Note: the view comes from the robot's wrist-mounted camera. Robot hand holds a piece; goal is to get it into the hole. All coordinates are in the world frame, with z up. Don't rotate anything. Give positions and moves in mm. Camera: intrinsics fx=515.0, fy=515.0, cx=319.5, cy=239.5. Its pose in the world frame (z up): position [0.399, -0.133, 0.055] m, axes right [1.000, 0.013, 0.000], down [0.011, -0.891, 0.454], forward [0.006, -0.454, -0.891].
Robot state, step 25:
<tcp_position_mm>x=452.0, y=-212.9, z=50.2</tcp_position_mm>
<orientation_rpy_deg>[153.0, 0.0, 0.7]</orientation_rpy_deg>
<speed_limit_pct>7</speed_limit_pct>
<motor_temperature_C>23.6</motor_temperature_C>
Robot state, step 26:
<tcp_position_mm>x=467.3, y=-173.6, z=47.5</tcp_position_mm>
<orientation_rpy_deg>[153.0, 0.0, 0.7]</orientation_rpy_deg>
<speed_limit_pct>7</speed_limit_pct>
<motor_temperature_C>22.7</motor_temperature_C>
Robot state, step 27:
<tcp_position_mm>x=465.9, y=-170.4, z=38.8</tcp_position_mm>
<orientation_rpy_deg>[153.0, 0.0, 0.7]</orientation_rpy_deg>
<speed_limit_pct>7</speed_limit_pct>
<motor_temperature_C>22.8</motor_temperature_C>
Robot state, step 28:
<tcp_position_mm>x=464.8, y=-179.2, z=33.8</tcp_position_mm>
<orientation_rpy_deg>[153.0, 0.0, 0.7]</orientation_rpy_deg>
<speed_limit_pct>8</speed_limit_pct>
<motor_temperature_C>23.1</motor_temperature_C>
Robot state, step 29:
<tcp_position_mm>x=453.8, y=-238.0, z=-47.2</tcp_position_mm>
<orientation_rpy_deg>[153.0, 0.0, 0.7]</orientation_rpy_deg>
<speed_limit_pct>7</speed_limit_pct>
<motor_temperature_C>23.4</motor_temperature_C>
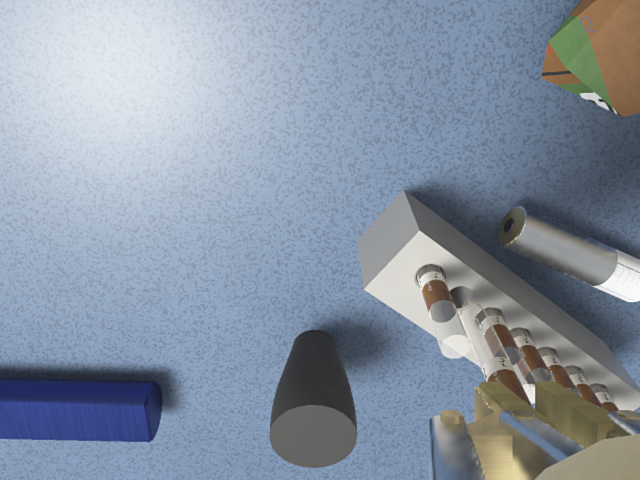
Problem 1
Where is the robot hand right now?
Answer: x=453.8, y=-238.0, z=-47.2
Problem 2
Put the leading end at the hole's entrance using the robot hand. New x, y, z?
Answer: x=452.3, y=-238.6, z=-50.2
